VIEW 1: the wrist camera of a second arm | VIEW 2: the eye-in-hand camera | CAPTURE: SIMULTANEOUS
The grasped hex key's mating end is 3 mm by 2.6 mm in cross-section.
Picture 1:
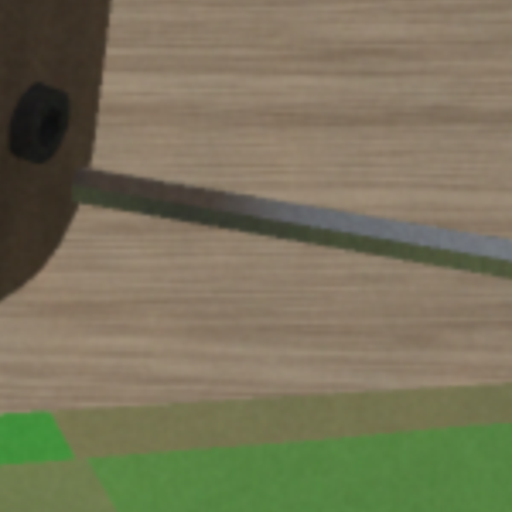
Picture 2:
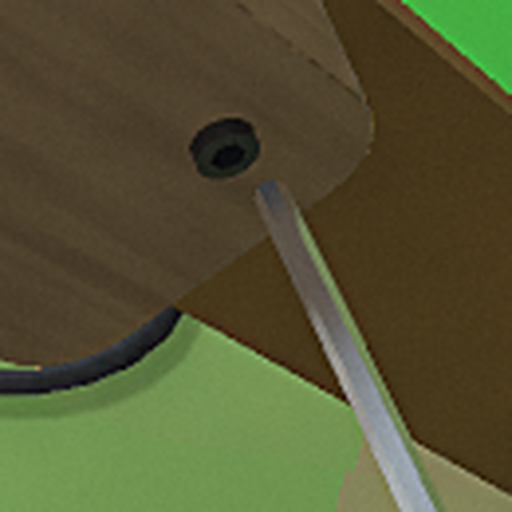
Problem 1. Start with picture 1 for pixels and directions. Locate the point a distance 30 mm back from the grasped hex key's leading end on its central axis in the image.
(473, 252)

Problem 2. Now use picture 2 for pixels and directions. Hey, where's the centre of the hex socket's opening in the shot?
(228, 156)

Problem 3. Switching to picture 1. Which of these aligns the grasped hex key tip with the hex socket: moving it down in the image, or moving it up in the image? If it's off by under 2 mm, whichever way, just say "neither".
Up

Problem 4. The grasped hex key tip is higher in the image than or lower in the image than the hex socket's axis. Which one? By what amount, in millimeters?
Lower, 3.3 mm

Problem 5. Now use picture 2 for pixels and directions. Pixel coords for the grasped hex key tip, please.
(269, 190)

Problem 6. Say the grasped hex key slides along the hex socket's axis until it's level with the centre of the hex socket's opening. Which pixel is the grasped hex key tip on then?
(261, 170)

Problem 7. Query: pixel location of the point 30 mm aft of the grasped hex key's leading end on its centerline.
(390, 442)

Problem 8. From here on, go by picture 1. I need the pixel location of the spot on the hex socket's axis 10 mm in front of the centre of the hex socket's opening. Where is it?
(168, 168)

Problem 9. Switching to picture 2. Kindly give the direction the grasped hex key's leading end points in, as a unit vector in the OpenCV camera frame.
[-0.35, -0.58, 0.73]

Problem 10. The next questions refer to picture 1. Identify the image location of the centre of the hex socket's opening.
(49, 127)

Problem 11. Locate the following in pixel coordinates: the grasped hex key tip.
(76, 184)

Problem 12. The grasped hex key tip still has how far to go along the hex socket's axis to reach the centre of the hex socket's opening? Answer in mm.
2.4 mm

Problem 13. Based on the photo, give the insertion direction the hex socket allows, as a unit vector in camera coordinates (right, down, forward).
[-0.80, -0.30, 0.52]

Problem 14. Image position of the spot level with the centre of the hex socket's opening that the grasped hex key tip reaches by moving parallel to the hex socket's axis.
(48, 174)

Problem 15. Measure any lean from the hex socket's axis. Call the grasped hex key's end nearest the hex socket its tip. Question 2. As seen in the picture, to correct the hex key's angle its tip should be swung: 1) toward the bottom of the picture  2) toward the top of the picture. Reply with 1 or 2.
2

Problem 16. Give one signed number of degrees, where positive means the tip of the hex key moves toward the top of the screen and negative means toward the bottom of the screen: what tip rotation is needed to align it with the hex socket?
9

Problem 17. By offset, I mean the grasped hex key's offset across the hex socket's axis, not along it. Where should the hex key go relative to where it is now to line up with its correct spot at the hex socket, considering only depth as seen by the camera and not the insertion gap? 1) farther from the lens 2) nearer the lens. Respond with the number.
2
